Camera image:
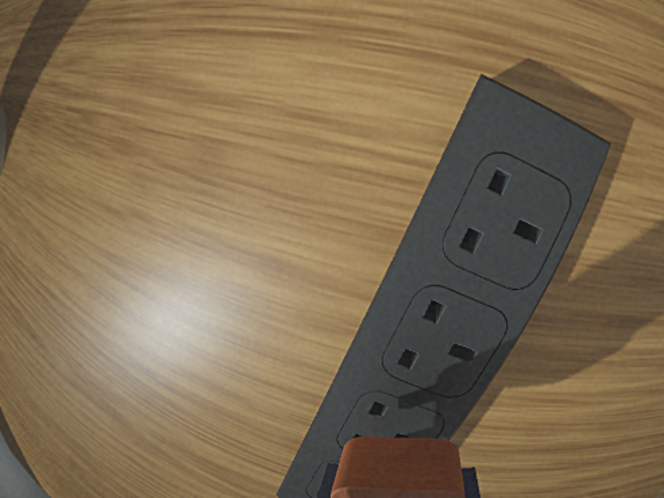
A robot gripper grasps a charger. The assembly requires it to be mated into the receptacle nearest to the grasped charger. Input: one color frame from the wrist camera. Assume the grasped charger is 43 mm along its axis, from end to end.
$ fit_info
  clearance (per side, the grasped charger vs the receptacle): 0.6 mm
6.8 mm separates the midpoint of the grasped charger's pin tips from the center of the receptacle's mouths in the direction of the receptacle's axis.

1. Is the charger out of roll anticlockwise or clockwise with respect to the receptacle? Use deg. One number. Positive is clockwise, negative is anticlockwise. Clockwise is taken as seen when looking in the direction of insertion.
-26

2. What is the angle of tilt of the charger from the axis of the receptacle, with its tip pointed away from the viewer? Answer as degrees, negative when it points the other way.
-1

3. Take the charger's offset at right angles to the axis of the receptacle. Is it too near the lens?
Yes

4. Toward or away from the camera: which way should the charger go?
Away from the camera

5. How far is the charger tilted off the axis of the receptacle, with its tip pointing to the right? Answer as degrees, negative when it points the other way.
-1

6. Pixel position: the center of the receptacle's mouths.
(388, 434)

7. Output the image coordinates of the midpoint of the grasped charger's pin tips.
(404, 440)

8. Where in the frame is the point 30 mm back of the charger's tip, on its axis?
(400, 495)

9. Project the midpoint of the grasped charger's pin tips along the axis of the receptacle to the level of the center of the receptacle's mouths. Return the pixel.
(405, 429)

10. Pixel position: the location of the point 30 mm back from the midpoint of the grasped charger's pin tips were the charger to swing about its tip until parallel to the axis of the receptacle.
(398, 495)
